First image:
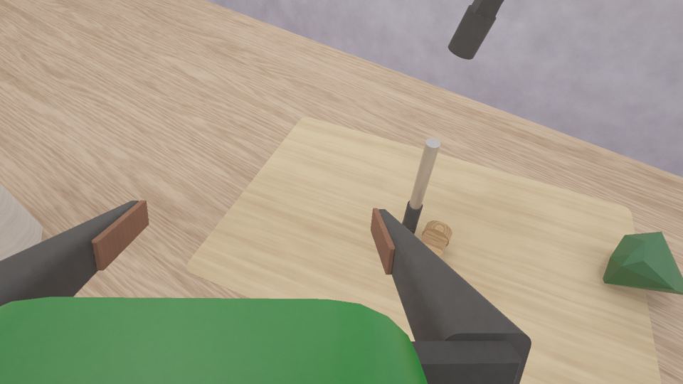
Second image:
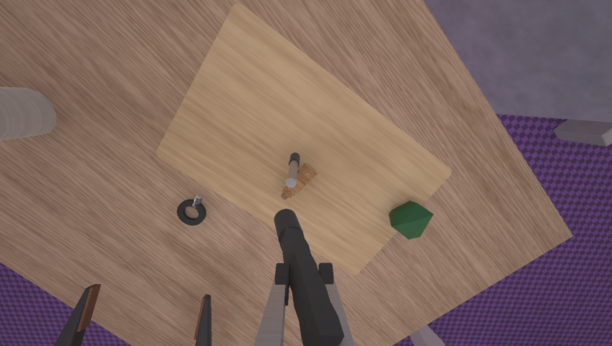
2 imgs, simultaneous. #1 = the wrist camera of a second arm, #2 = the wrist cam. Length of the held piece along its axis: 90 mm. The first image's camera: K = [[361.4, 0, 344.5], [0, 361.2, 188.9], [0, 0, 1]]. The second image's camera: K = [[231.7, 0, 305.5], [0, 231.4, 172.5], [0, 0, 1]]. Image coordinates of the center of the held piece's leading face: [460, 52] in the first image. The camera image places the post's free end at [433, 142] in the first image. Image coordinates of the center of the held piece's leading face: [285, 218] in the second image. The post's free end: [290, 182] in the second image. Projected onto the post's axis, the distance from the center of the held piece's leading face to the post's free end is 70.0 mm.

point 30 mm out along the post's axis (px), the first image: [443, 108]
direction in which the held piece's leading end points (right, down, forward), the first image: [-0.28, 0.65, 0.71]
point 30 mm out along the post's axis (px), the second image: [289, 194]
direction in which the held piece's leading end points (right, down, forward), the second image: [-0.24, -0.33, 0.91]
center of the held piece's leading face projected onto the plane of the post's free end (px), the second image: [290, 184]
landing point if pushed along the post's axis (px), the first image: [433, 144]
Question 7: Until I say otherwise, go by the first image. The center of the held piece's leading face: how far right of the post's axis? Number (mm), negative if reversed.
0.7
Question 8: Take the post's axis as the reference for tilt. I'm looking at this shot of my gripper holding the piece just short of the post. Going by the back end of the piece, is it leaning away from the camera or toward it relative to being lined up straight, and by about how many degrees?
Away from the camera, 6°
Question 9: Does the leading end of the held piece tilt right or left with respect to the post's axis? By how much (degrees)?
13° left
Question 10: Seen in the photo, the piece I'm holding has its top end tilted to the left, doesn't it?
No
